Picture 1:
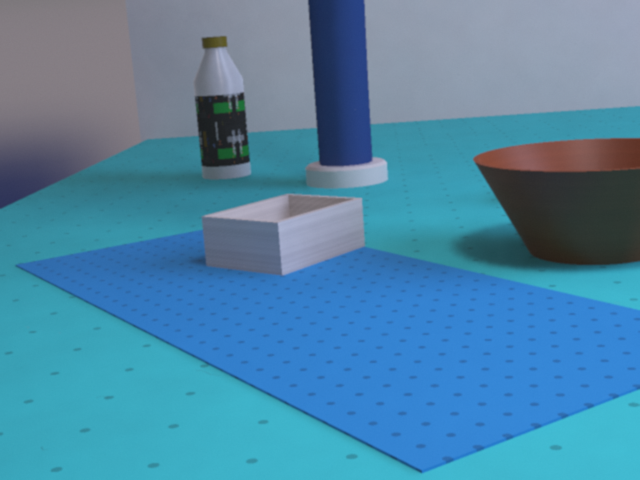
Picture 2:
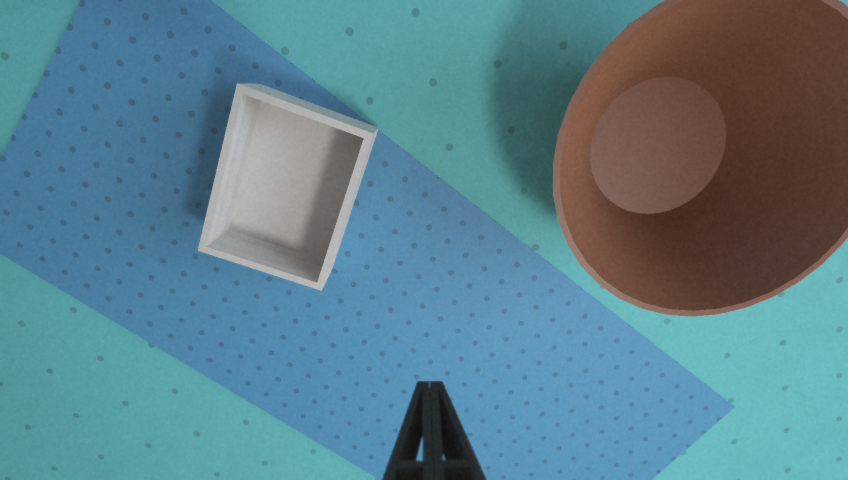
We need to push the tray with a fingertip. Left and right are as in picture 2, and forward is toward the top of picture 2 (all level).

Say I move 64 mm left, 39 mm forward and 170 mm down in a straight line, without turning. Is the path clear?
Yes
